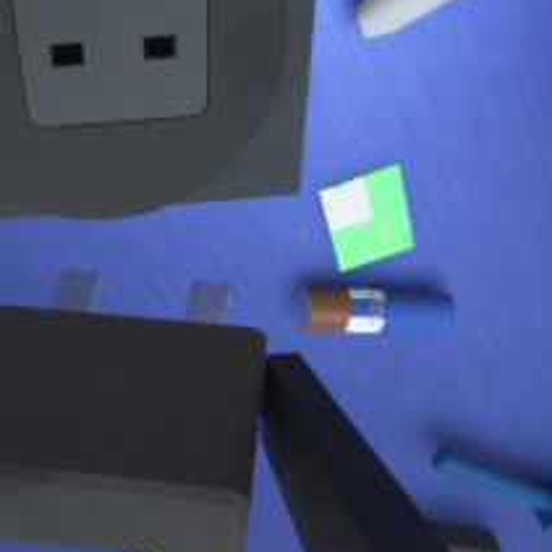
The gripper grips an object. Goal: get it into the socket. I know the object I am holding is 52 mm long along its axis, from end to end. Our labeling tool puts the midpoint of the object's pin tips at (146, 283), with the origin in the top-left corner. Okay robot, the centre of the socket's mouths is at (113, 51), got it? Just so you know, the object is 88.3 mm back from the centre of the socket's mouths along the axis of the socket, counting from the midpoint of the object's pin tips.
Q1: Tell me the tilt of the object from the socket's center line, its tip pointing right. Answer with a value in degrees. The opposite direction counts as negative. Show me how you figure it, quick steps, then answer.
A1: Tip at (146, 283)
50 mm back along its center line: (85, 509)
If it were straight, that would be at (175, 511)
The difference has a component of 88.9 px left
At about 7.63 px/mm, that's 88.9 / 7.63 = 11.7 mm
Its tail end leans asin(11.7 / 50) = 14° that way, so its tip points right
Final answer: +14
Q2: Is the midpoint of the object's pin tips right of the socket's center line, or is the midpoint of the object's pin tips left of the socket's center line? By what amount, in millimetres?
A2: right, 0.7 mm
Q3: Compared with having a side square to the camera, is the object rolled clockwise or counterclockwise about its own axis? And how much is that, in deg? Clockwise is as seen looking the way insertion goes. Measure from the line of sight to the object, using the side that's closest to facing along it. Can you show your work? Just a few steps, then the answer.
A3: Across its tip, its midline runs from (65, 276) to (229, 290)
Square to the camera, that would run from (65, 261) to (226, 305)
So it's rolled about 13° counterclockwise
Final answer: counterclockwise, 13 degrees
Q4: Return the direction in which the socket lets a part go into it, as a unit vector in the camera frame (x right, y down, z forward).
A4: [-0.06, -0.69, 0.72]
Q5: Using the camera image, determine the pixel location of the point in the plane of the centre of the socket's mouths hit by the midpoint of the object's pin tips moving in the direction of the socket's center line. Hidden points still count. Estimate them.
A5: (118, 65)
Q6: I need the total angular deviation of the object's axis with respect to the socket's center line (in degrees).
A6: 14 degrees
